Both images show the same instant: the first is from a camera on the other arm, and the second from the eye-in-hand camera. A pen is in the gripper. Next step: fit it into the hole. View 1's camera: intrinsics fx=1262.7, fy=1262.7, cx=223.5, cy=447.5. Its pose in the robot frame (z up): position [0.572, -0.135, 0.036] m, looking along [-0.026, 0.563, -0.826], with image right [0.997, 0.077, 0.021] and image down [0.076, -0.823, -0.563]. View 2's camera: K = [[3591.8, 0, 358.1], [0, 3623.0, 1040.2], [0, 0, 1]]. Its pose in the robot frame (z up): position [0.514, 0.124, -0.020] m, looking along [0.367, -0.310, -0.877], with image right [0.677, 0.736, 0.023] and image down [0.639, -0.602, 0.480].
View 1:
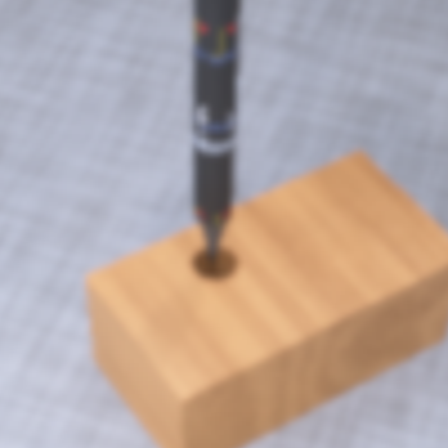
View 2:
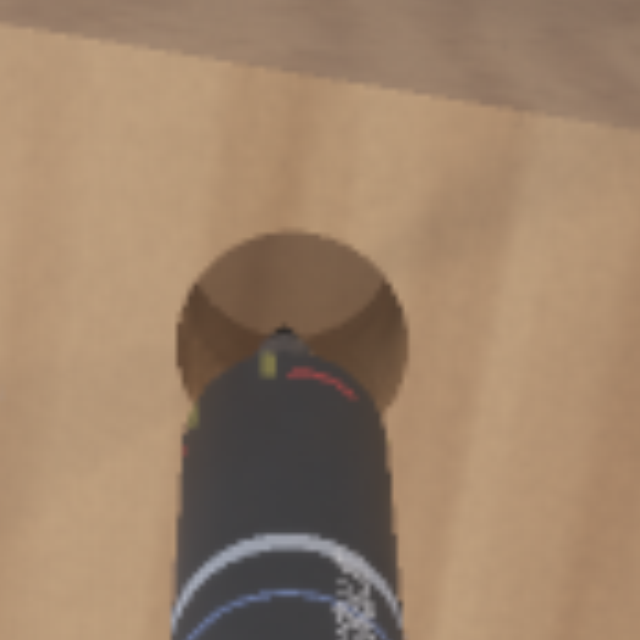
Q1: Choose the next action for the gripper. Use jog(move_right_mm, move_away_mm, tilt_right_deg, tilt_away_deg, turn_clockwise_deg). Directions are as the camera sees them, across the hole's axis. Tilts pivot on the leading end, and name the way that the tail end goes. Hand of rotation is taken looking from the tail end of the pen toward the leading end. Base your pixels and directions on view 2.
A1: jog(0.4, 0.6, 0, 0, 0)
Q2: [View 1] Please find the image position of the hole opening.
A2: (215,263)
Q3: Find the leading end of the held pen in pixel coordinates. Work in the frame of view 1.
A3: (212,262)
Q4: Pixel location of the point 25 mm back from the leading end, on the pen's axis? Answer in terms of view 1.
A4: (213,190)
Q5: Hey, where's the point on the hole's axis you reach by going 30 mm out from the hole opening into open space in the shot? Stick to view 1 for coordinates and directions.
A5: (217,175)
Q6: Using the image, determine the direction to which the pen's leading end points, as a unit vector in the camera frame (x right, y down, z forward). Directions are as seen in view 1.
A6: [-0.02, 0.56, 0.83]
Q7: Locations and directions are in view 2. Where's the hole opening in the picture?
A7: (292,346)
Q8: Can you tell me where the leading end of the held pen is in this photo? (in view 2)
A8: (284,335)
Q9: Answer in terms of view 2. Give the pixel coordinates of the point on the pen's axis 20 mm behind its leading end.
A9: (285,467)
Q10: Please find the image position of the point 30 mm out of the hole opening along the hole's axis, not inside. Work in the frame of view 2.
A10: (296,556)
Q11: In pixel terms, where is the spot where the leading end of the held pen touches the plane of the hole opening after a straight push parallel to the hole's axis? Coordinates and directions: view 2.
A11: (284,334)
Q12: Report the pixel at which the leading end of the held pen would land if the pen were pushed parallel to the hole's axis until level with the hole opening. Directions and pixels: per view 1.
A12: (212,262)
